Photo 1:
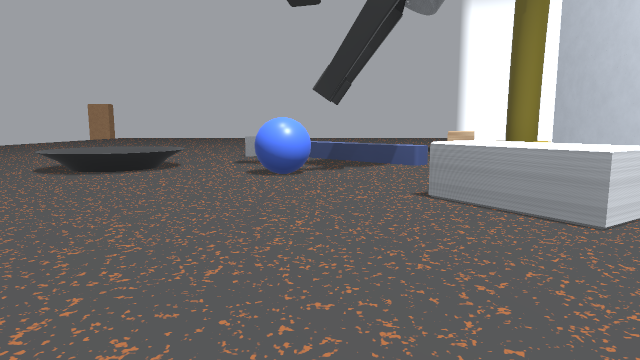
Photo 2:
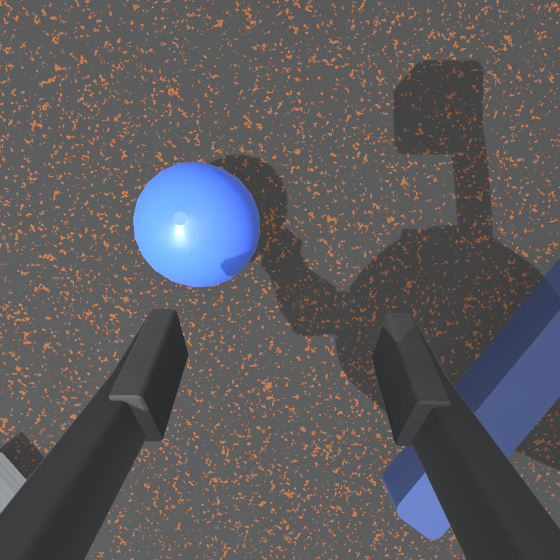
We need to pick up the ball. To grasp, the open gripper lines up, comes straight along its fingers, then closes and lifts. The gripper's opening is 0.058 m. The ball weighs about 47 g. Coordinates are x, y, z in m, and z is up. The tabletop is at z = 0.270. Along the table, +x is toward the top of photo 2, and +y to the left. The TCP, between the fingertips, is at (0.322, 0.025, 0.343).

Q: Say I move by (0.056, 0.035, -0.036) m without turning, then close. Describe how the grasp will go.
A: It's held firmly, and lifts cleanly.
